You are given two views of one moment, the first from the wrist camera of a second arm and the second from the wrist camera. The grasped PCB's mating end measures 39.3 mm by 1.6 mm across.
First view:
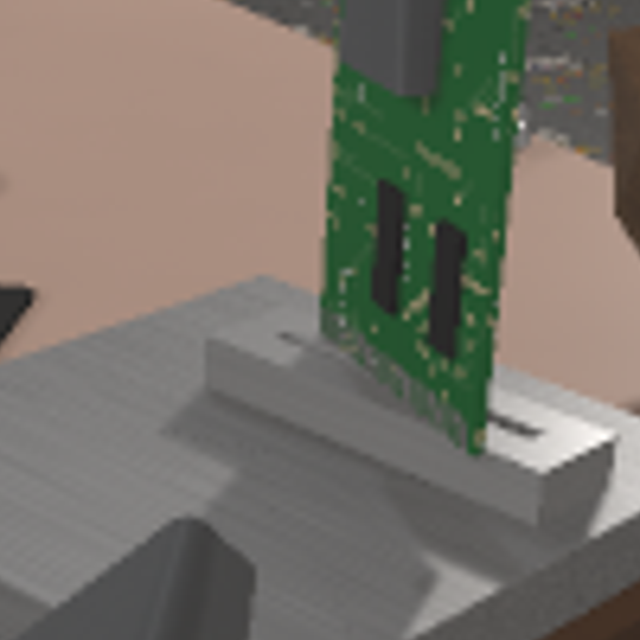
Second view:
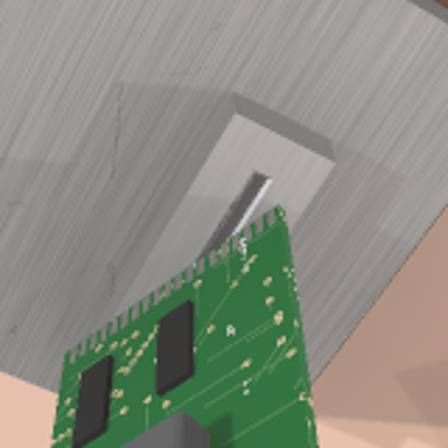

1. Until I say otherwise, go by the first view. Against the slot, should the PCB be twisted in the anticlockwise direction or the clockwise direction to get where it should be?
anticlockwise
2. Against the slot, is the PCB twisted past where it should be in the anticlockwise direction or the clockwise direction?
clockwise
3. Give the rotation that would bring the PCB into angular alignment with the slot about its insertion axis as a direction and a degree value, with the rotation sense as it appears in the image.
anticlockwise 22 deg
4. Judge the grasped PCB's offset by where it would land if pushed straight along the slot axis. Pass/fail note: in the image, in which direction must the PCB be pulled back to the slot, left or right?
Right
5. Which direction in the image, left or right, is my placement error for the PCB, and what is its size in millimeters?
Left, 1.0 mm
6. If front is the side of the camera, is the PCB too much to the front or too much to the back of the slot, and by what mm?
Too much to the front, 2.8 mm.
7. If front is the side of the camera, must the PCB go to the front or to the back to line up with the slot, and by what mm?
To the back, 2.8 mm.
